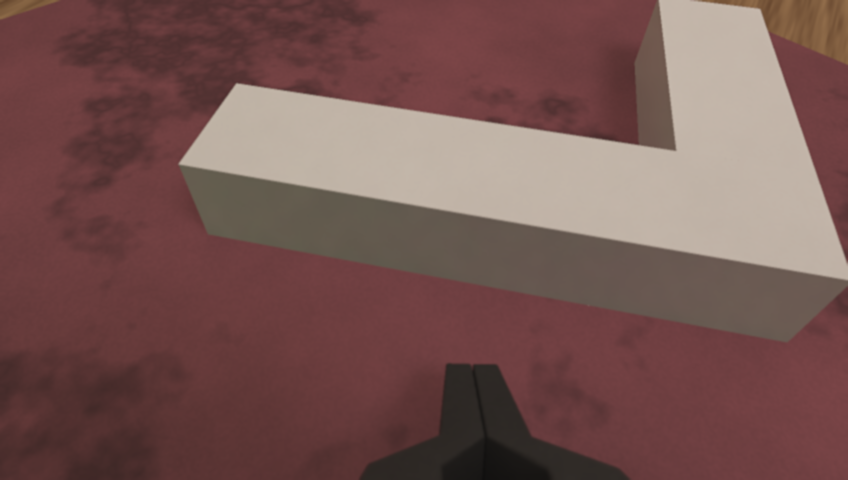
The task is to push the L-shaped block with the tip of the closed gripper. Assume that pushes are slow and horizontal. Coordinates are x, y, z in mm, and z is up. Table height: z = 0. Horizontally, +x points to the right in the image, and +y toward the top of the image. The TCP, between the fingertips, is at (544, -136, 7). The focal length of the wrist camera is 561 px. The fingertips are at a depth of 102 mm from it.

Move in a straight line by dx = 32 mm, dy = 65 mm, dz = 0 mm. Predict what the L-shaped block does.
It slides along with almost no turn.

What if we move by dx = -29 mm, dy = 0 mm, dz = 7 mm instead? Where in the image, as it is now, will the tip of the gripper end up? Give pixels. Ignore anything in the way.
(306, 378)

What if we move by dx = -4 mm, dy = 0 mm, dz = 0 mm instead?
(445, 397)
